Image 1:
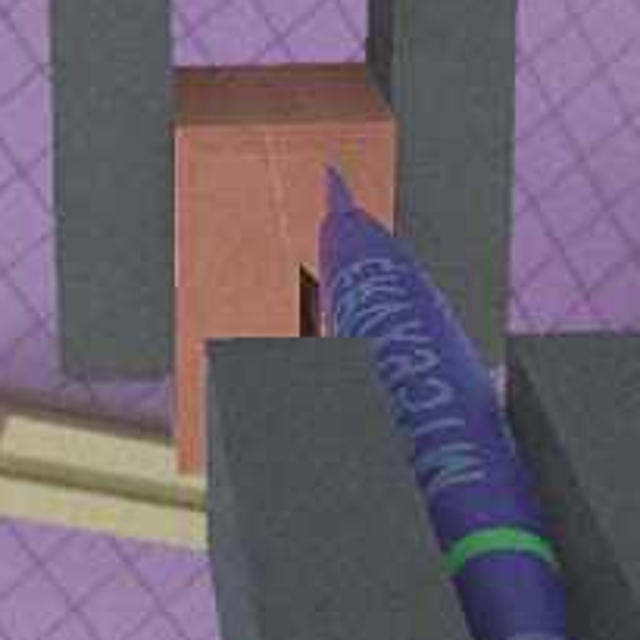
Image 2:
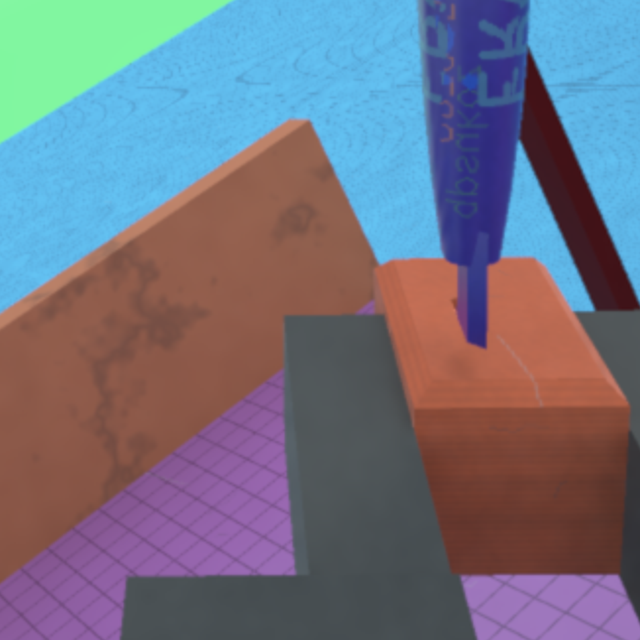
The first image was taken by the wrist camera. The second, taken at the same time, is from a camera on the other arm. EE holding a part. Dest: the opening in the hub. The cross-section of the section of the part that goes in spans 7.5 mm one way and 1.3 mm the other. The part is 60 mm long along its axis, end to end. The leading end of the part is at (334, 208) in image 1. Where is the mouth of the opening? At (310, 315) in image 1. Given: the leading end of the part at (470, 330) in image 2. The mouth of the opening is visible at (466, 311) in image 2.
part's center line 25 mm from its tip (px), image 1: (397, 357)
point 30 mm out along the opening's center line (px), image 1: (370, 518)
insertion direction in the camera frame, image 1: [0.04, -0.28, 0.96]
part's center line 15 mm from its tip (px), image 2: (471, 147)
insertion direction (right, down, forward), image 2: [0.03, 0.97, 0.26]
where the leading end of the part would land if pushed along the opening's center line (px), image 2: (469, 359)
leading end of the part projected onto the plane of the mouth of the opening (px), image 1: (330, 195)

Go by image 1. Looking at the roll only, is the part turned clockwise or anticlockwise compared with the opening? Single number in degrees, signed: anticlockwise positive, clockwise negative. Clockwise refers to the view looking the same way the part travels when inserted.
0

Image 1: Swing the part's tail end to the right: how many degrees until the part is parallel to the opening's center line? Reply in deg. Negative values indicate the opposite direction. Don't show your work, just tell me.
-1

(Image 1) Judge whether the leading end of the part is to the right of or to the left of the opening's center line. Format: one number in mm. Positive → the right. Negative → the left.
4.1

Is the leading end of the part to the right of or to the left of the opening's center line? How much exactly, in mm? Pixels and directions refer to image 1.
right, 4.1 mm

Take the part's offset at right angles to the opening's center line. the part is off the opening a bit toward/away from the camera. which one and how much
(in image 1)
toward, 8.7 mm

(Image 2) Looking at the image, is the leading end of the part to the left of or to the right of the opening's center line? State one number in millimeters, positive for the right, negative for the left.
0.4

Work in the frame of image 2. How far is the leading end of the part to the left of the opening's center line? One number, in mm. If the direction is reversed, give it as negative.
-0.4
